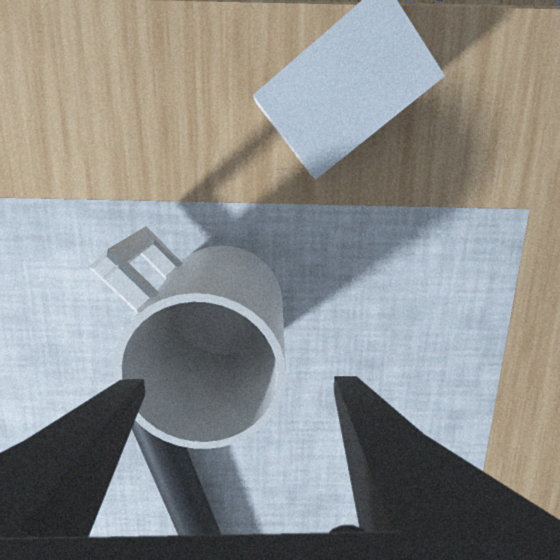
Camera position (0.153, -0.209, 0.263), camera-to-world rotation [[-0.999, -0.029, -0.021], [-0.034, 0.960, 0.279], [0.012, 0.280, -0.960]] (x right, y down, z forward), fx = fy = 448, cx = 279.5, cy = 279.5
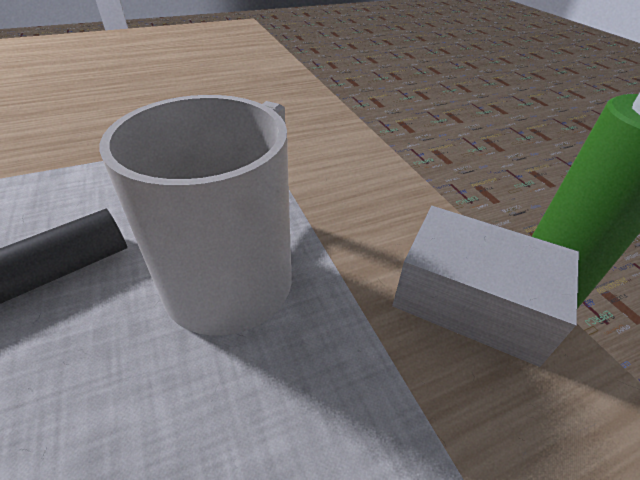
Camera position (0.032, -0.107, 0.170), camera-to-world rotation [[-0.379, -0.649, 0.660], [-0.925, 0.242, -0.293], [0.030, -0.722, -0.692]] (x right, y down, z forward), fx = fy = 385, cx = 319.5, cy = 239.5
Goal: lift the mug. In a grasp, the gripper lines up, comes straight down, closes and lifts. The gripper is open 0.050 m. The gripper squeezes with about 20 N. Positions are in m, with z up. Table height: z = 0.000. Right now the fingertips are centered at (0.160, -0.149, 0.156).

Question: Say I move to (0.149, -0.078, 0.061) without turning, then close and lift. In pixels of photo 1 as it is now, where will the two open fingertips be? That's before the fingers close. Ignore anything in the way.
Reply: (226, 416) and (323, 414)

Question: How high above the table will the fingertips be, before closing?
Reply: 0.061 m

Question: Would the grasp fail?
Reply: Yes.

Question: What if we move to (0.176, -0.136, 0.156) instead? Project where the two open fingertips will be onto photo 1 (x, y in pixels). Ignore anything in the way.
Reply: (91, 427) and (275, 424)

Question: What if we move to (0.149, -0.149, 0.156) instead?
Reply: (190, 387) and (378, 384)

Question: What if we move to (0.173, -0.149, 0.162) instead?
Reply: (87, 396) and (286, 393)
